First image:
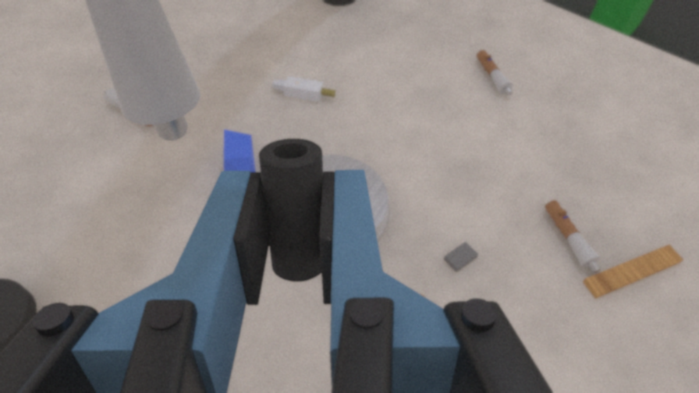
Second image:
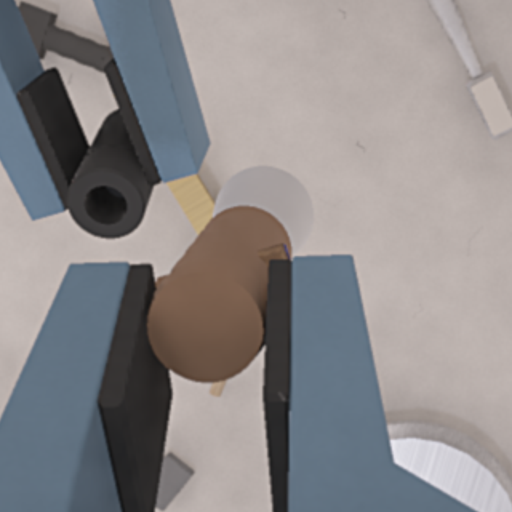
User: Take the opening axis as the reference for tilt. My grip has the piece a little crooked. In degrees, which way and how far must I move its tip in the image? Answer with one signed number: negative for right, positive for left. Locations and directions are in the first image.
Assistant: 6°
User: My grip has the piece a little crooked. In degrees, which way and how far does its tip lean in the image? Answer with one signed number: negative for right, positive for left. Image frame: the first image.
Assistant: -6°
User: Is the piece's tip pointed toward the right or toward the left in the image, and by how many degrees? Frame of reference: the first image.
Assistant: Toward the right, 6°
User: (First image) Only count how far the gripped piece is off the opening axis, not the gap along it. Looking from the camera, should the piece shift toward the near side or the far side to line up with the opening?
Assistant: Near side
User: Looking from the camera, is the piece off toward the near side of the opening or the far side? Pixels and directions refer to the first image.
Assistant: Far side
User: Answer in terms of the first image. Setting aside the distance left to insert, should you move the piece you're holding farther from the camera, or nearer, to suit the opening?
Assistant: Nearer
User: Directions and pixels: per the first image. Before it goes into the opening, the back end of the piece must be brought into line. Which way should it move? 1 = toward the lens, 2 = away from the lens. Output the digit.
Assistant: 2
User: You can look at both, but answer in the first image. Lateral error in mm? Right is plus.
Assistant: -22 mm
